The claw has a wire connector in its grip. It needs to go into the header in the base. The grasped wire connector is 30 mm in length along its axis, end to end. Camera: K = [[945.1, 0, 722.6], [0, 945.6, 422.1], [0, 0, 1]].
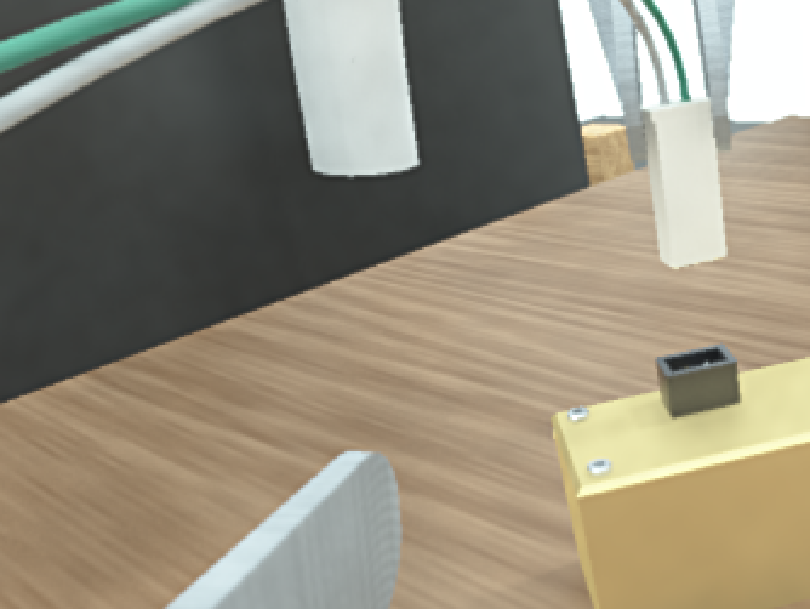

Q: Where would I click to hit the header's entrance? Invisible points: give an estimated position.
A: (695, 359)
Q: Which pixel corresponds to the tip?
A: (693, 259)
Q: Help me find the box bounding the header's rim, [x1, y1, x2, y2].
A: [663, 347, 728, 372]
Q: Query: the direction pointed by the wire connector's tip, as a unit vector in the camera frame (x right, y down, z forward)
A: [0.10, 0.88, 0.46]
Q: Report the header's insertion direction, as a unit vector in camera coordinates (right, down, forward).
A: [0.10, 0.88, 0.46]
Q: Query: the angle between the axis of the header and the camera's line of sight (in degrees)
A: 66
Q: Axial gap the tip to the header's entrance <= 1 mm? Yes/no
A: no
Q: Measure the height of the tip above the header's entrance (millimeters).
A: 20.4
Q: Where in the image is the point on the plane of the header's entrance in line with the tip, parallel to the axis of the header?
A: (704, 353)
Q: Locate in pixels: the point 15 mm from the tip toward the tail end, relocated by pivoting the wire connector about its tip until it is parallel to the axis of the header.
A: (684, 184)
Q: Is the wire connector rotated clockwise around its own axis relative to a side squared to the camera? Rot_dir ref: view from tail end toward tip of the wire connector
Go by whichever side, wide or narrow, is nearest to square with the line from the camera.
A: no
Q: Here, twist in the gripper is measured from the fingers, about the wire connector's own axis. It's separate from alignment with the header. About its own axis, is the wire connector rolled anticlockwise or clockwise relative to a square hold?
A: anticlockwise
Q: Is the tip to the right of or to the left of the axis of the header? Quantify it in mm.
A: 2.0 mm right
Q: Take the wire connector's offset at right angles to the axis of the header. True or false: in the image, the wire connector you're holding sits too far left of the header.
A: False
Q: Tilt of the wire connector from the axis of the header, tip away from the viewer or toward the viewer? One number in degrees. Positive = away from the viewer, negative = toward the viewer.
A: 0
